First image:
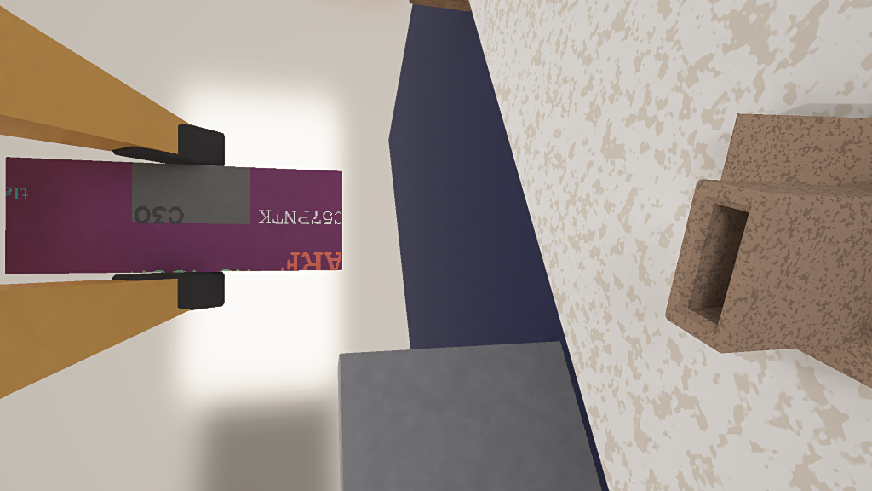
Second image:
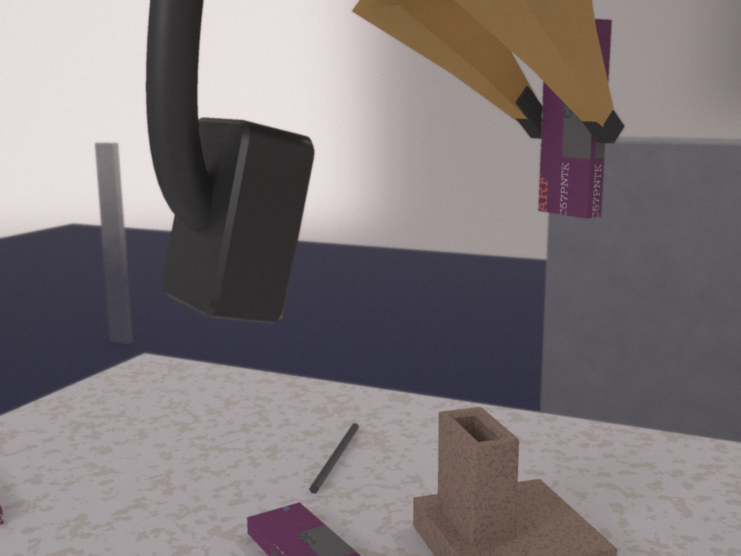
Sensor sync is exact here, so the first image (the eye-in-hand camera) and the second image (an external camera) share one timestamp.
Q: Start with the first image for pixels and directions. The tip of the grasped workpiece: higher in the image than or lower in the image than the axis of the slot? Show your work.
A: Leading end at (341, 221), slot at (710, 264)
Gap along the axis ≈ 79.5 mm
Pushed straight in, it lands at (616, 225)
Its miss has a component of 37.3 px up in the image
Scale that way ≈ 3.85 px/mm
Offset = 37.3 / 3.85 = 9.7 mm
Final answer: higher

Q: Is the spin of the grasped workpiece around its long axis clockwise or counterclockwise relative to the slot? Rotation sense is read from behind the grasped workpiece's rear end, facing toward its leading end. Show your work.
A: Across its leading end, its midline runs from (341, 269) to (341, 173)
Matched to the slot, that would run from (340, 266) to (342, 173)
So it's rolled about 18° counterclockwise
Final answer: counterclockwise

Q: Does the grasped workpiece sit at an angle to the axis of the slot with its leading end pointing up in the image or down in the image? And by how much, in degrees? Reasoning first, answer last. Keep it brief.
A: Leading end at (341, 221)
50 mm back along its center line: (115, 218)
If it were straight, that would be at (115, 218)
The difference has a component of 0.0 px down in the image
At about 4.44 px/mm, that's 0.0 / 4.44 = 0.0 mm
Its rear end leans asin(0.0 / 50) = 0° that way
Final answer: 0 deg

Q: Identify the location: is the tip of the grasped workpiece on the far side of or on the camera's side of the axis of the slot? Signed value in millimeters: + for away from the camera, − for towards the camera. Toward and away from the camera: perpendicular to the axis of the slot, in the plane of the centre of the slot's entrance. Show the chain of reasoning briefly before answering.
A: The first image: leading end at (341, 221), slot at (710, 264)
The second image: leading end at (568, 214), slot at (477, 425)
Let g be the gap along the axis, d the offset away from the first image's camera, and s the offset downward in the first image
s ≈ -9.7 mm
In the first image it looks 79.5 mm out along the axis: 0.7 g + 0.71 d + 0.04 s = 79.5
In the second image it looks 32.0 mm across the axis (right is positive): 0.76 d - 0.65 s = 32.0
Solving: g = 79.8 mm, d = 33.8 mm
Final answer: 33.8

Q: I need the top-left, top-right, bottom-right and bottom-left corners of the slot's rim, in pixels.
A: (708, 203), (743, 212), (712, 325), (682, 308)

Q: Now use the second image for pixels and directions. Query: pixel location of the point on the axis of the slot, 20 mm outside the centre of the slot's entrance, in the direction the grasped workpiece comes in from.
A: (478, 375)

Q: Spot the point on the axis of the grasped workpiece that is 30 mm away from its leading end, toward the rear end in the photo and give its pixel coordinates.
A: (572, 132)

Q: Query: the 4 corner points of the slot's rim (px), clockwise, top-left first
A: (453, 414), (474, 412), (502, 437), (480, 440)

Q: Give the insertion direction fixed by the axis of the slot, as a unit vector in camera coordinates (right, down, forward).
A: [0.01, 0.97, 0.23]

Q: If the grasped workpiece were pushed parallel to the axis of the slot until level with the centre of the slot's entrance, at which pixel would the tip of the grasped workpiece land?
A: (559, 414)
